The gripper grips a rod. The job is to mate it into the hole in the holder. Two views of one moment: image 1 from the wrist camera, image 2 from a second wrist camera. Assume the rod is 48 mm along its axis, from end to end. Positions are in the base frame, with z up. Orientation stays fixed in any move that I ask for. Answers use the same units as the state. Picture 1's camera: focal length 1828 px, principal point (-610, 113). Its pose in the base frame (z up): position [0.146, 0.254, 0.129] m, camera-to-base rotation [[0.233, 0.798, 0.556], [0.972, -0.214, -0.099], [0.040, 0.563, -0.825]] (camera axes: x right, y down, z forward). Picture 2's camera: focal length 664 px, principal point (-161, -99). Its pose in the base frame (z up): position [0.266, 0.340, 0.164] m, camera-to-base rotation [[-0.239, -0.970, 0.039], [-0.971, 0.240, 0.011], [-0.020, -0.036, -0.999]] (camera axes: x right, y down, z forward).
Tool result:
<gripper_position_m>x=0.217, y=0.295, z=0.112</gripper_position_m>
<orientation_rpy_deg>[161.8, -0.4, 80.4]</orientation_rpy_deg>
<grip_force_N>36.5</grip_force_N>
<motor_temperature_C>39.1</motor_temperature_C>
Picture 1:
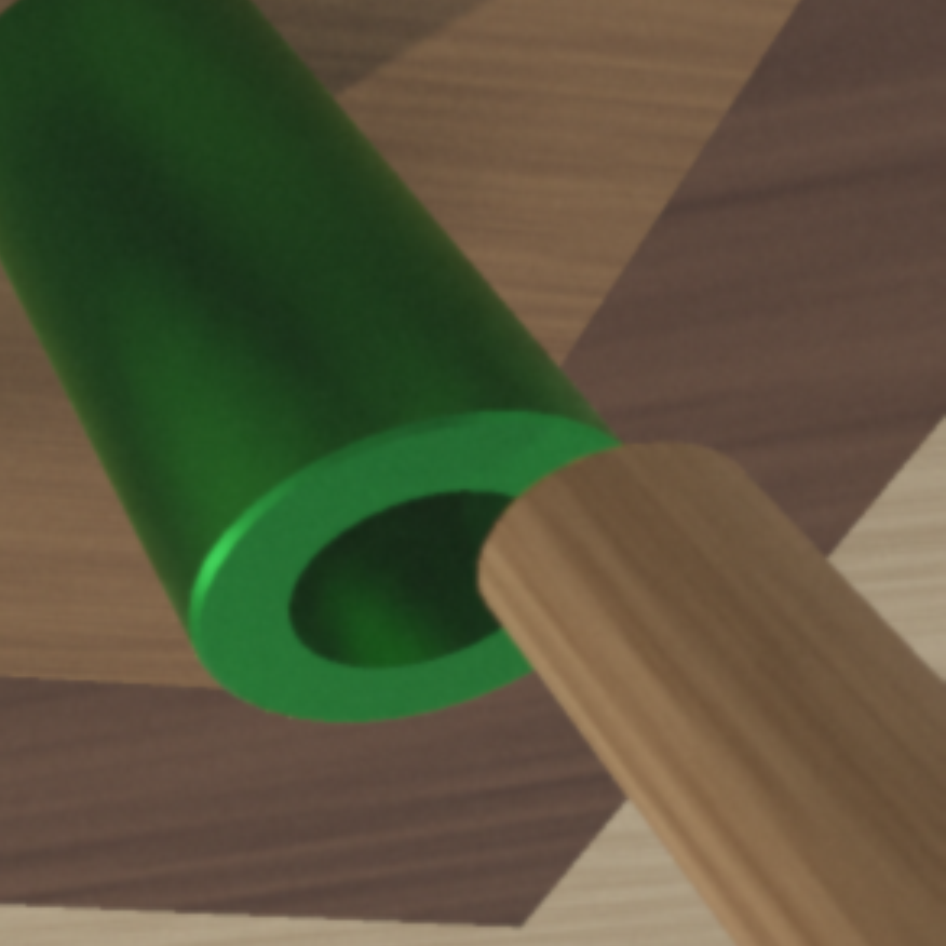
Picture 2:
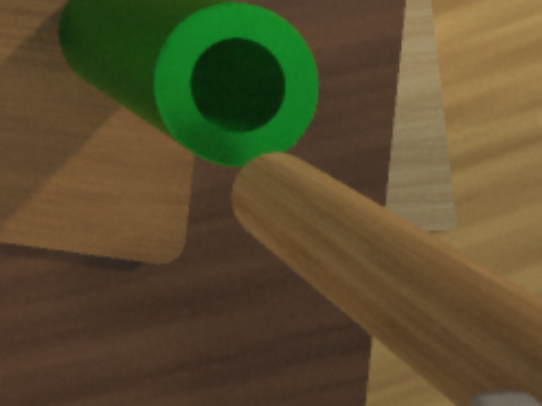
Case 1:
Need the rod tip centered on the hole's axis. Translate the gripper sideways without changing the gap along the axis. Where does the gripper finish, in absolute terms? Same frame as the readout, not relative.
x=0.229, y=0.292, z=0.112
